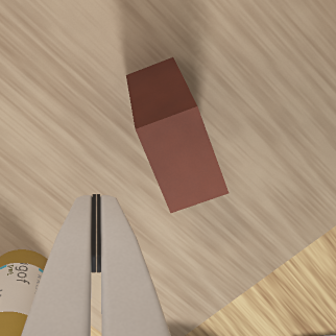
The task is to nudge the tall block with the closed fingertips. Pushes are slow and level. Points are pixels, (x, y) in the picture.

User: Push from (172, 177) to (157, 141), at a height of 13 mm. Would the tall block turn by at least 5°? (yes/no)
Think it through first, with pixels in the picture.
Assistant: In the picture, it goes mostly up.
The center of mass is at (172, 128). Projected to the push's height, it's at (165, 109).
The push's line passes left of the center of mass.
Pushing up, left of the center of mass, turns it clockwise.
Answer: yes
